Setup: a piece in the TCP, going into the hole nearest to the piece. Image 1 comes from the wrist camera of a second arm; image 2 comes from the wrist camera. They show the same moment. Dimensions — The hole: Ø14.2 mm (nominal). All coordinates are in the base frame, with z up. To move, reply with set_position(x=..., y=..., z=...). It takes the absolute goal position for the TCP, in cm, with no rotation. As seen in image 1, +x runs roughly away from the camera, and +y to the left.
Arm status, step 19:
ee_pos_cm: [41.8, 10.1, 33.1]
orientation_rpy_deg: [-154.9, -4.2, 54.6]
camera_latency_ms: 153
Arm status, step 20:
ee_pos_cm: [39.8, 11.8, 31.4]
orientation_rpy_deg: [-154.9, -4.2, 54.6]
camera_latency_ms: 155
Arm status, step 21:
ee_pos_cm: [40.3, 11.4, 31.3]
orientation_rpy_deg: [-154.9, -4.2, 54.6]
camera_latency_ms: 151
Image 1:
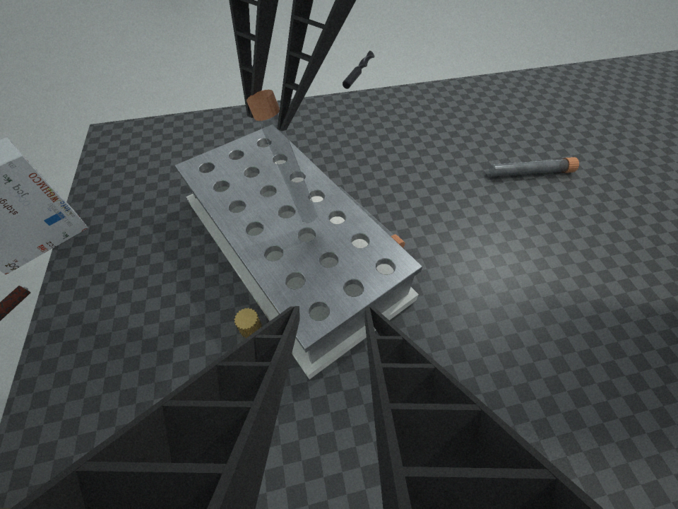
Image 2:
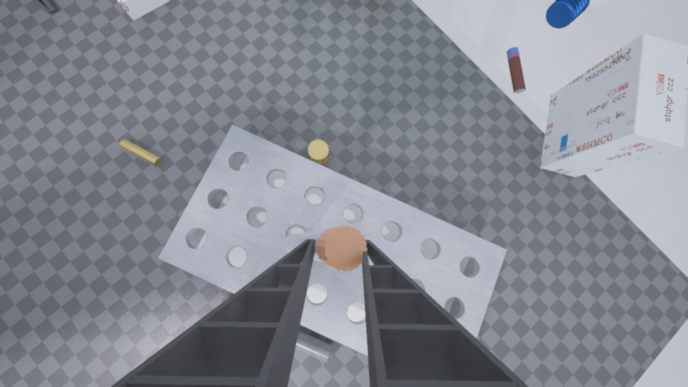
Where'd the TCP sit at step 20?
[39.8, 11.8, 31.4]
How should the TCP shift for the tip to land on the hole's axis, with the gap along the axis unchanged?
set_position(x=39.8, y=11.8, z=31.3)
